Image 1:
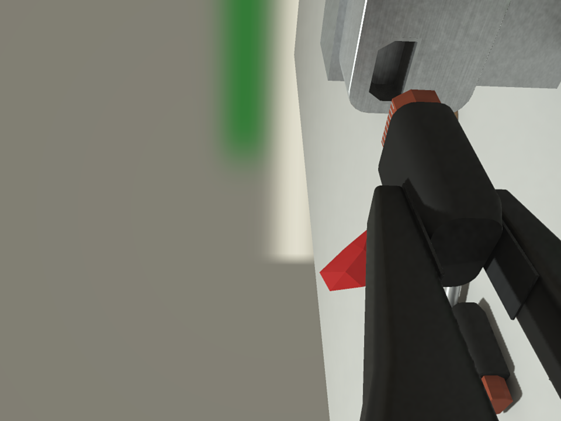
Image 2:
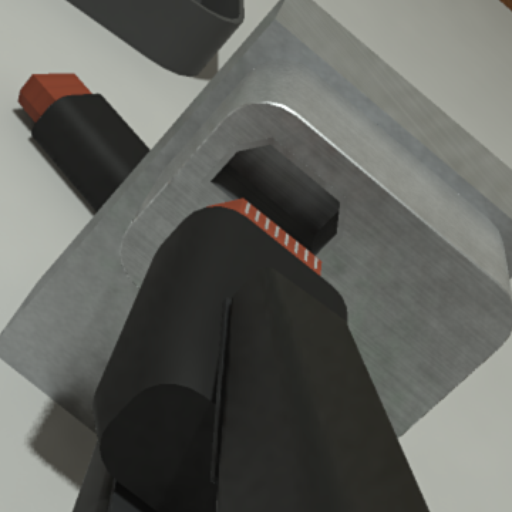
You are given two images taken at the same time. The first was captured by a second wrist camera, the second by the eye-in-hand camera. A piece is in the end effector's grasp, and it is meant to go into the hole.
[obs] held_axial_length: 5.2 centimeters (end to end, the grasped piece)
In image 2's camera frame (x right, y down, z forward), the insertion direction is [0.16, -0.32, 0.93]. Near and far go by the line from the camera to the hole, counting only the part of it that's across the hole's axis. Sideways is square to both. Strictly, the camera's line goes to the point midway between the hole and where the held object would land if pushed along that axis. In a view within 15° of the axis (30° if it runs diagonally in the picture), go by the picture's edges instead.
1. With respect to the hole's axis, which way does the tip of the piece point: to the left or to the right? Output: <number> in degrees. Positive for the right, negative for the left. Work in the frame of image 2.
-2.1
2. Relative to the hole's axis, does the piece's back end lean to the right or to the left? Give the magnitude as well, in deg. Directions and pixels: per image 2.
right, 2.1°
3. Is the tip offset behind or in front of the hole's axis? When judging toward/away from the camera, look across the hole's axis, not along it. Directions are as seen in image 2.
in front
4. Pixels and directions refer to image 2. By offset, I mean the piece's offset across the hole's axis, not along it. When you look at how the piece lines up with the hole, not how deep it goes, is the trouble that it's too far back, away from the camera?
No
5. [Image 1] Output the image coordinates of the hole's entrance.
(391, 72)
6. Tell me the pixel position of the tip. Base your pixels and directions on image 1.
(405, 121)
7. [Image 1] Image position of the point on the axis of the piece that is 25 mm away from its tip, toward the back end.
(426, 175)
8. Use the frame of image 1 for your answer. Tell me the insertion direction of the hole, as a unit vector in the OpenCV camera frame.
[-0.03, -0.72, 0.69]
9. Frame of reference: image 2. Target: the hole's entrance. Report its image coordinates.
(282, 197)
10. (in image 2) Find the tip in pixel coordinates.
(258, 255)
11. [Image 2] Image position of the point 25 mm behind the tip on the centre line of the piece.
(238, 342)
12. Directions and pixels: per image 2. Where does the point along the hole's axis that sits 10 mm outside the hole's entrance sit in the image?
(275, 221)
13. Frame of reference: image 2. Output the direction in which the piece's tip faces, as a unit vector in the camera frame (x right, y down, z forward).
[0.12, -0.33, 0.94]
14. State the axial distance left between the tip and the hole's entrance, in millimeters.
26.0 mm
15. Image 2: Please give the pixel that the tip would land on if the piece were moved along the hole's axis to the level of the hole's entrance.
(278, 189)
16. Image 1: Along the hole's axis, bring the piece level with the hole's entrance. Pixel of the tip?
(387, 76)
